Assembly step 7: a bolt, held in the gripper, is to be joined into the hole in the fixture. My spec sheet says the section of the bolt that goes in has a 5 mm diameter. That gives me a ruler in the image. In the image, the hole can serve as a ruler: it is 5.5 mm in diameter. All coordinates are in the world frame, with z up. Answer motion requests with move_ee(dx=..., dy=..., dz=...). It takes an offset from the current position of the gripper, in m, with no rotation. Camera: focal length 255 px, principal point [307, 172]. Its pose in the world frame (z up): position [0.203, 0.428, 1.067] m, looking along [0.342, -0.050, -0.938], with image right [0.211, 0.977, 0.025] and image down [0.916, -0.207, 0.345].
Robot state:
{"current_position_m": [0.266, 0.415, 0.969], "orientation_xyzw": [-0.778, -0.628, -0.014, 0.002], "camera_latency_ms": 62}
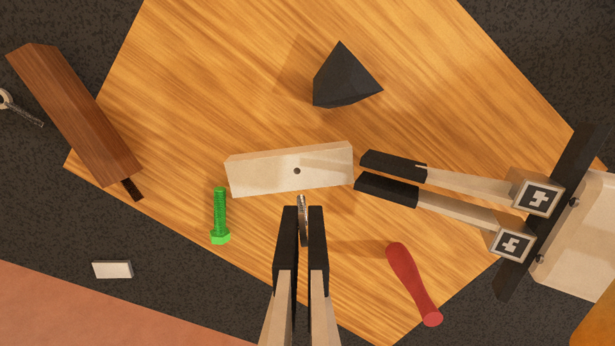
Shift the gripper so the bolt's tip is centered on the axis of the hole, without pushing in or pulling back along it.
move_ee(dx=0.001, dy=-0.003, dz=0.000)

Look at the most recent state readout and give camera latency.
62 ms

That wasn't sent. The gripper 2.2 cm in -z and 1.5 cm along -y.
move_ee(dx=0.000, dy=-0.015, dz=-0.022)
